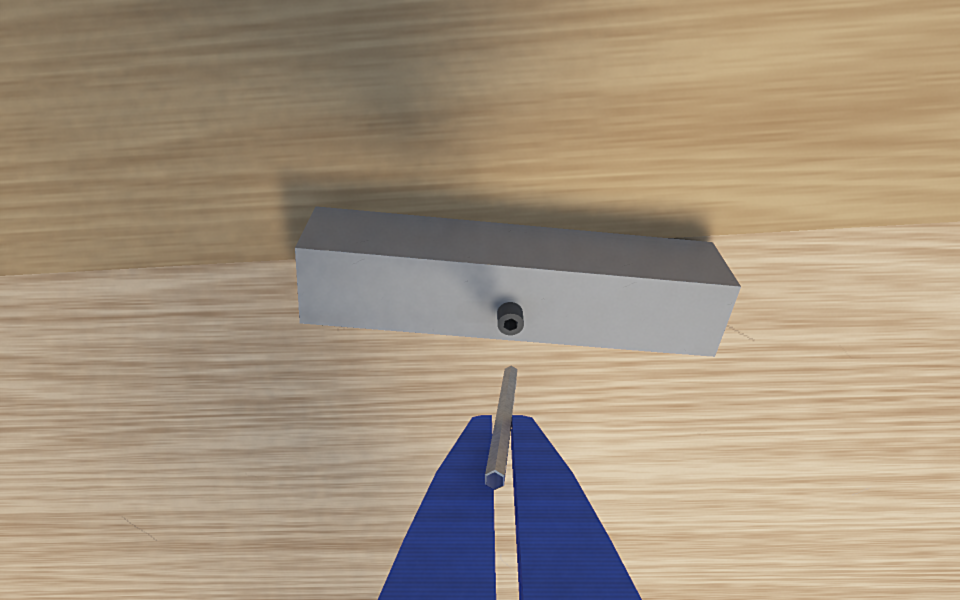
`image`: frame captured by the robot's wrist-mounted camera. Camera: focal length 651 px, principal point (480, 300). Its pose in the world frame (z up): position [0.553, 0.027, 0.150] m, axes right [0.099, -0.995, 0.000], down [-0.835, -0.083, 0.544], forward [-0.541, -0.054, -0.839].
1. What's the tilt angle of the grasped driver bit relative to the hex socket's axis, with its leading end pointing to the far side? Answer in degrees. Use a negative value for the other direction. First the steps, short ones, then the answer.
If it were straight, the grasped driver bit would be seen about 39° from end-on
It's seen about 19° from end-on
Its back end leans 39 - 19 = 20° to the near side, so its leading end points to the far side
Answer: 20
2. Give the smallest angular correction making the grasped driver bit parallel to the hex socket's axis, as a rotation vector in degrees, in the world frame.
[8, -20, 0]
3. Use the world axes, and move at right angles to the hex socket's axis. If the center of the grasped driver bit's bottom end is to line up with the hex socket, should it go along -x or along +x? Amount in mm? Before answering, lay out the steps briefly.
Move right ≈ 0.6 mm, along [0.18, -0.98, 0.00]
Move to the far side ≈ -3.5 mm, along [-0.98, -0.18, 0.00]
x: 0.6 × 0.18 + -3.5 × -0.98 = 3.5 mm
Answer: 3.5 mm +x
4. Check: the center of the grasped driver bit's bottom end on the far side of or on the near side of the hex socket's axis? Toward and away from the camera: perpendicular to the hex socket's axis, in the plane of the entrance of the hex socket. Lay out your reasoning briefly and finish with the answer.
Leading end at (511, 372), hex socket at (510, 324)
Gap along the axis ≈ 12.8 mm
Pushed straight in, it lands at (508, 337)
Its miss has a component of 12.4 px to the far side
Scale that way ≈ 3.51 px/mm
Offset = 12.4 / 3.51 = 3.5 mm
Answer: Far side
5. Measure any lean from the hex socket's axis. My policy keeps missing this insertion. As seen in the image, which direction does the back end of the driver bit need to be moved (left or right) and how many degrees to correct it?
Right, 4 degrees
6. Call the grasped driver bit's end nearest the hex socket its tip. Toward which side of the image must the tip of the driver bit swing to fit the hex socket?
Left
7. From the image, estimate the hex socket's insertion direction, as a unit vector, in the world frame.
[0.00, 0.00, -1.00]
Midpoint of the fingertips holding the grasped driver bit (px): (501, 426)
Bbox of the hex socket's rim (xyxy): [503, 318, 517, 330]
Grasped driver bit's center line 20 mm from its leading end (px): (505, 407)
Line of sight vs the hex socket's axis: 35 degrees
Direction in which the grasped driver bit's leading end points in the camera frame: [0.10, -0.22, 0.97]
